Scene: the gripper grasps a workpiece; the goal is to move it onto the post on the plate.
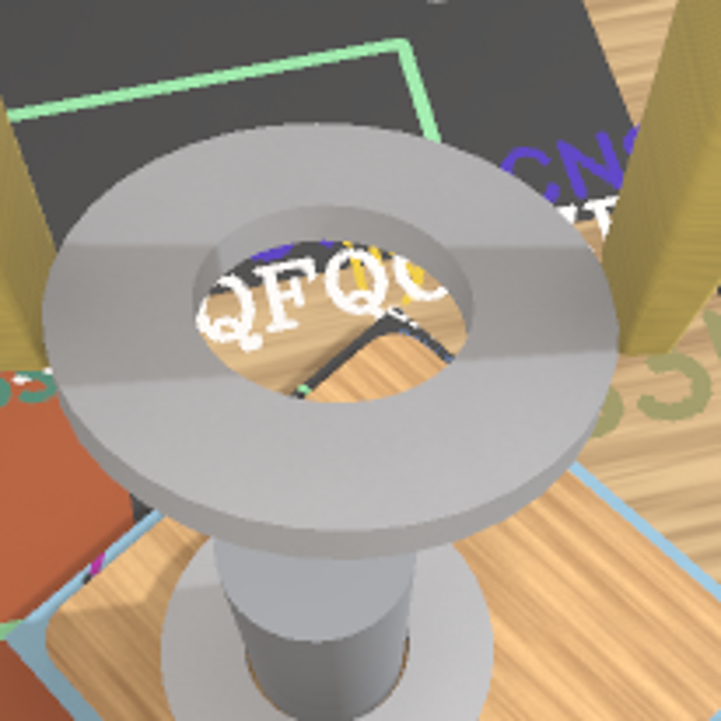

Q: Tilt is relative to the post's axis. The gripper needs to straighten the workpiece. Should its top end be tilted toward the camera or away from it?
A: toward
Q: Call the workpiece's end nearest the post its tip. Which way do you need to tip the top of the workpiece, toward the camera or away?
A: toward
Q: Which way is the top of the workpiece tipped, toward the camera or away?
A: away
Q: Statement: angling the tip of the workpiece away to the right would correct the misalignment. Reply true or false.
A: true
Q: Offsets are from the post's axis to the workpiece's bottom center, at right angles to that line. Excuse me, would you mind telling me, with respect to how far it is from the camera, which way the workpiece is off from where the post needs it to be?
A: Too far from the camera
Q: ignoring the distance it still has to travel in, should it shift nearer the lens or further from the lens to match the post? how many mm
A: nearer the lens, 8.6 mm
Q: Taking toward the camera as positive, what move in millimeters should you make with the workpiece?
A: 8.6 mm
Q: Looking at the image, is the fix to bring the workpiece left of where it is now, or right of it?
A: The fix is to bring it left.
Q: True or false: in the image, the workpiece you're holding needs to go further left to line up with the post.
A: True
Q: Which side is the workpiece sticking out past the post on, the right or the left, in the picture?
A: right
